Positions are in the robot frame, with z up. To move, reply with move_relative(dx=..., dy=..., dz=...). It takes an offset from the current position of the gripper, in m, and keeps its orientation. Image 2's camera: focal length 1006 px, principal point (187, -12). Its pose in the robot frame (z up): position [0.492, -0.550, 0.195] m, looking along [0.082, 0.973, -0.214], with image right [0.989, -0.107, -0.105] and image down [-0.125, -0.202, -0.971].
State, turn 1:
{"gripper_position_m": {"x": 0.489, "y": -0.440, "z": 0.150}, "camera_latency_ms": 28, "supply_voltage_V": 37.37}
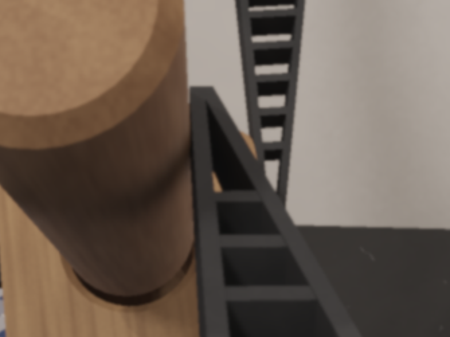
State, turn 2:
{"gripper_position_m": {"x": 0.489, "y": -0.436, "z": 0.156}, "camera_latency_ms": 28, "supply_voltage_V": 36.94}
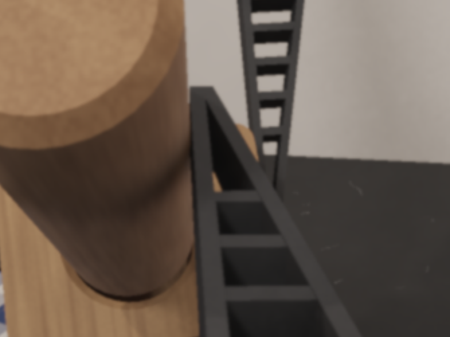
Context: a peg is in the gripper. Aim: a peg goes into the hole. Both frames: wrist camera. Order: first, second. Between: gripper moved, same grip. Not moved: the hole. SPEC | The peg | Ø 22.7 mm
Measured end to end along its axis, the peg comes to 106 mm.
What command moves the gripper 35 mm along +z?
move_relative(dx=0.000, dy=0.000, dz=0.035)

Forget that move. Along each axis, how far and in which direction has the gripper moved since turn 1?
{"x": 0.000, "y": 0.004, "z": 0.006}
